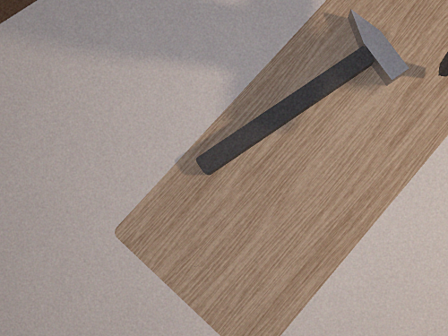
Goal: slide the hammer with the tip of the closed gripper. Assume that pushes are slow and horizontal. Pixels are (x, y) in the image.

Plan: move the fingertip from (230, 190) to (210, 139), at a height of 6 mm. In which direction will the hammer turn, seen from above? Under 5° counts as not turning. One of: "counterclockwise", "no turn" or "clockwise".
clockwise
